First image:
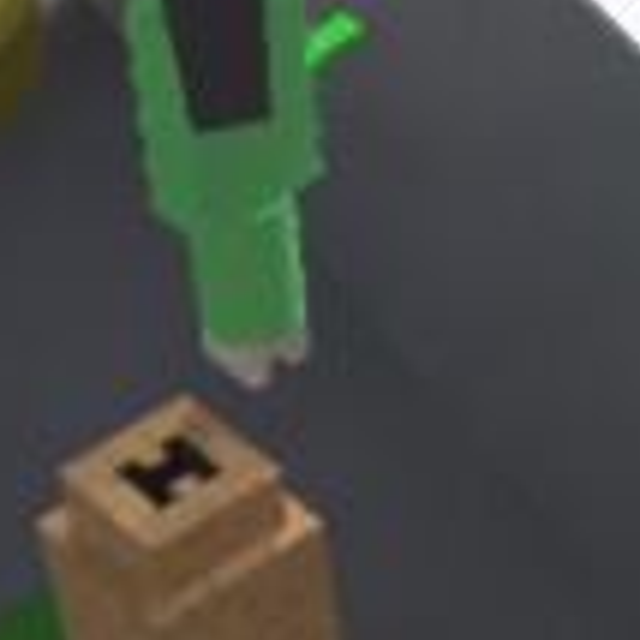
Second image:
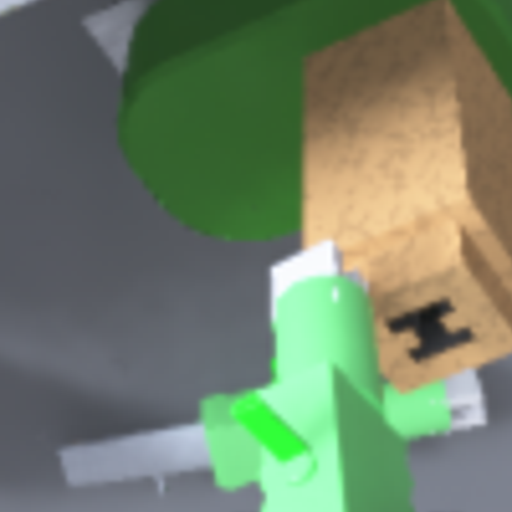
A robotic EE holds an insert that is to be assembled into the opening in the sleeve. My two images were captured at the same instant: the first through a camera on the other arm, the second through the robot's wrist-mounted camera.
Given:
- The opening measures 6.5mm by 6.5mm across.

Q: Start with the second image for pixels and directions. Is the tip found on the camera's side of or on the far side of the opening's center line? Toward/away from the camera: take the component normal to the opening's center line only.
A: camera's side
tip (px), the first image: (258, 355)
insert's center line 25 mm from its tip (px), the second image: (339, 483)
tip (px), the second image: (320, 273)
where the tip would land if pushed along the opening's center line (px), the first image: (260, 370)
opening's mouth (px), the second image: (430, 331)
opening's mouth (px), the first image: (168, 471)
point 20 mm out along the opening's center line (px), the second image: (443, 495)
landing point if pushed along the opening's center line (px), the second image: (320, 261)
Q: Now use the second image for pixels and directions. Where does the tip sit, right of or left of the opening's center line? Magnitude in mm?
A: left, 9.7 mm
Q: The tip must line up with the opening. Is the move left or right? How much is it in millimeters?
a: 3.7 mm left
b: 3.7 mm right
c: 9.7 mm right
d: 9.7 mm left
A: c
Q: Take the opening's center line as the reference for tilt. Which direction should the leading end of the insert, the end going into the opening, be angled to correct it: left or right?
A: right
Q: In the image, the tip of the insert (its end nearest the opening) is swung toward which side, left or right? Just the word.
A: left
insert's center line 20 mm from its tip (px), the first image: (234, 169)
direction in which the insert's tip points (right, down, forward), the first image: [0.07, 0.65, 0.76]
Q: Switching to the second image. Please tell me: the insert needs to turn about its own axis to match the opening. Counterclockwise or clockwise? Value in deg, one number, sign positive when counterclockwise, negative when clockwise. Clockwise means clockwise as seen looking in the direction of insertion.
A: -3
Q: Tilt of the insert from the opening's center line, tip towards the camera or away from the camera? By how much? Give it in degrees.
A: away, 1 deg
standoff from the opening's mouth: 1.6 mm
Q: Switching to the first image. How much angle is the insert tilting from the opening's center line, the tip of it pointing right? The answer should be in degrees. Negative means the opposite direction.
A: -1
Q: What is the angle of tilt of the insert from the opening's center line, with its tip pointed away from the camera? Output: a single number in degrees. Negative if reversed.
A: 3
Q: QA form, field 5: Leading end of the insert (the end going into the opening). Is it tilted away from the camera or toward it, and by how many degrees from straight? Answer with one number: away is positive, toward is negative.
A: 3°
